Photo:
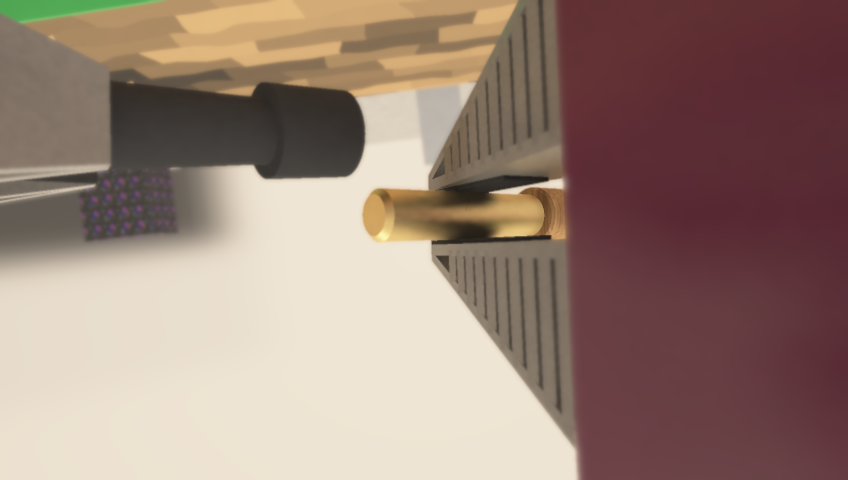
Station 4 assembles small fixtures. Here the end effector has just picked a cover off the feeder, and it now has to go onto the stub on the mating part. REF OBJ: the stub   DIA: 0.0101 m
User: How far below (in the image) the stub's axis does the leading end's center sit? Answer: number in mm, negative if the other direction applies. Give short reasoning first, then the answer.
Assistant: Leading end at [343, 134], stub at [373, 215]
Gap along the axis ≈ 5.3 mm
Pushed straight on, it lands at [368, 137]
Its miss has a component of 77.1 px toward the top of the picture
Scale that way ≈ 5.47 px/mm
Offset = 77.1 / 5.47 = 14.1 mm
So: -14.1
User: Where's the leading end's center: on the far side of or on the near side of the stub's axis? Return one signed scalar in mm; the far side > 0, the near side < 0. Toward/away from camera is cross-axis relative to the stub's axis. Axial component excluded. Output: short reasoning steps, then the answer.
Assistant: Leading end at [343, 134], stub at [373, 215]
Gap along the axis ≈ 5.3 mm
Pushed straight on, it lands at [368, 137]
Its miss has a component of 8.4 px to the far side
Scale that way ≈ 2.94 px/mm
Offset = 8.4 / 2.94 = 2.9 mm
So: +2.9
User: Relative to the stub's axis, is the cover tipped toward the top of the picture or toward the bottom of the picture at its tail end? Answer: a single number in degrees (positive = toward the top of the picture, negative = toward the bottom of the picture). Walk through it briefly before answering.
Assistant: Leading end at [343, 134]
30 mm back along its center line: [153, 127]
If it were straight, that would be at [151, 111]
The difference has a component of 16.3 px toward the bottom of the picture
At about 7.38 px/mm, that's 16.3 / 7.38 = 2.2 mm
Its tail end leans asin(2.2 / 30) = 4° that way, so its leading end points toward the top of the picture
So: -4
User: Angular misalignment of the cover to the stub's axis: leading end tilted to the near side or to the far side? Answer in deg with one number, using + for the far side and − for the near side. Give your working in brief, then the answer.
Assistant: Leading end at [343, 134]
30 mm back along its center line: [153, 127]
If it were straight, that would be at [151, 111]
The difference has a component of 0.9 px to the near side
At about 1.45 px/mm, that's 0.9 / 1.45 = 0.6 mm
Its tail end leans asin(0.6 / 30) = 1° that way, so its leading end points to the far side
So: +1
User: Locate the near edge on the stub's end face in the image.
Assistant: [385, 217]
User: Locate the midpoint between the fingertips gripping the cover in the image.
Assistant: [100, 135]
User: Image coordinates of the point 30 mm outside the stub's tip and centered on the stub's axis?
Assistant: [198, 214]
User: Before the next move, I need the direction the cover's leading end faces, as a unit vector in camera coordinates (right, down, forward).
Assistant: [0.77, -0.11, 0.63]
